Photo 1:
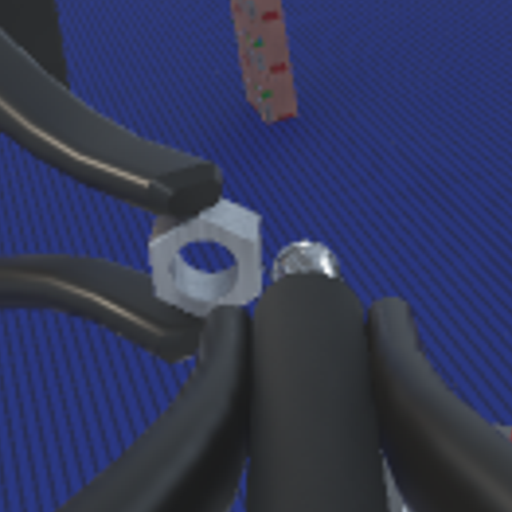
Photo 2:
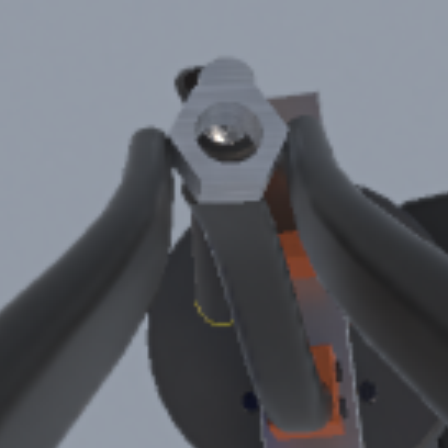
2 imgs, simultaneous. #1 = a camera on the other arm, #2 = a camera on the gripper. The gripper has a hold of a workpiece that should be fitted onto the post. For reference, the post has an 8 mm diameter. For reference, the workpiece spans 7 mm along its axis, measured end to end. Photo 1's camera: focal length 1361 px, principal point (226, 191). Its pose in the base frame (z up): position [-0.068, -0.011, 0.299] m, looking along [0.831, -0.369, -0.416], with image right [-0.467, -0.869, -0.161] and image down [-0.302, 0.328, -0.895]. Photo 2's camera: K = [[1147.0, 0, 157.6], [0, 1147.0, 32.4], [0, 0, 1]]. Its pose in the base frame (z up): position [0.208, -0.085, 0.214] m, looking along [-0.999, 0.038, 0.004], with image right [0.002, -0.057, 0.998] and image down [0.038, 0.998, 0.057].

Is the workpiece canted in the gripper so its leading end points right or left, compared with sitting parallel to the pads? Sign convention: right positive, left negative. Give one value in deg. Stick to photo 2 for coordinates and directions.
-7
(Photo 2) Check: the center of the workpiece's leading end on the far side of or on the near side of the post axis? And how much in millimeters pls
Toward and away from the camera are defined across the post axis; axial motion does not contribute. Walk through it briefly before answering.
Photo 2: leading end at (224, 155), post at (226, 82)
Photo 1: leading end at (204, 270), post at (305, 271)
Let g be the gap along the axis, d the offset away from photo 2's camera, and s the offset to the right in photo 2
s ≈ -0.1 mm
In photo 2 it looks -9.1 mm out along the axis: 0.42 g + 0.91 d = -9.1
In photo 1 it looks -12.0 mm across the axis (right is positive): 1.0 d - 0.09 s = -12.0
Solving: g = 4.4 mm, d = -12.0 mm
=> near side, 12.0 mm
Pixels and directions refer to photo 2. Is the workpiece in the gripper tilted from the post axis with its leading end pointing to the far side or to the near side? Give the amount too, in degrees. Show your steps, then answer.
If it were straight, the workpiece would be seen about 21° from end-on
It's seen about 24° from end-on
Its rear end leans 24 - 21 = 3° to the far side, so its leading end points to the near side
=> near side, 3°
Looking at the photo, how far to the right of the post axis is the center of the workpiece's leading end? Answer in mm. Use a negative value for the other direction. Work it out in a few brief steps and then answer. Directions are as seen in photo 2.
Leading end at (224, 155), post at (226, 82)
Gap along the axis ≈ 4.1 mm
Pushed straight on, it lands at (224, 166)
Its miss has a component of 0.9 px left
Scale that way ≈ 7.65 px/mm
Offset = 0.9 / 7.65 = 0.1 mm
=> -0.1
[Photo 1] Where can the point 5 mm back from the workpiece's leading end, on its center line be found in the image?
(208, 250)
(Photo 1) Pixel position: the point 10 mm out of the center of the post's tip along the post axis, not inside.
(304, 237)
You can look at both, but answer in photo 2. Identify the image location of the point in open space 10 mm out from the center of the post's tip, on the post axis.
(227, 48)
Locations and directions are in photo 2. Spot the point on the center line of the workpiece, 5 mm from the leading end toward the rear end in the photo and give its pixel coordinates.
(227, 138)
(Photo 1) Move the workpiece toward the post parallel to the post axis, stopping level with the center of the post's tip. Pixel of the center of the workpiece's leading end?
(203, 285)
